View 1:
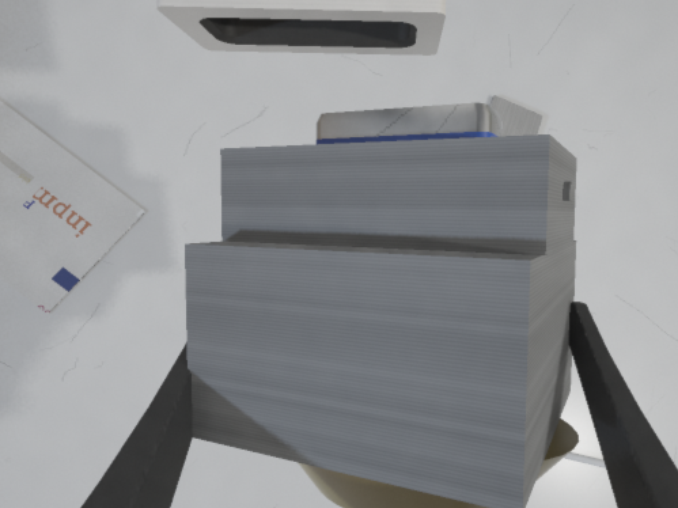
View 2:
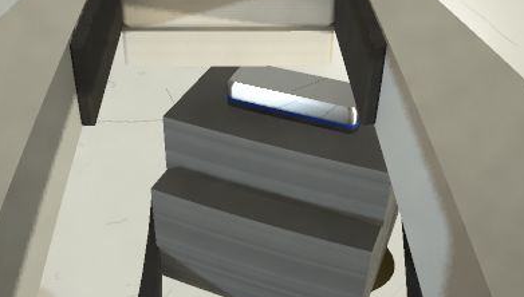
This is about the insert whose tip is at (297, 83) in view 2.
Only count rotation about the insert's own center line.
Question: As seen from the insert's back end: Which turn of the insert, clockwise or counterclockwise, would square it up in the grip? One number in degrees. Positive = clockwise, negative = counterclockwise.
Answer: 24.5
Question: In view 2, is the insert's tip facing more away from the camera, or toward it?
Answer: Toward
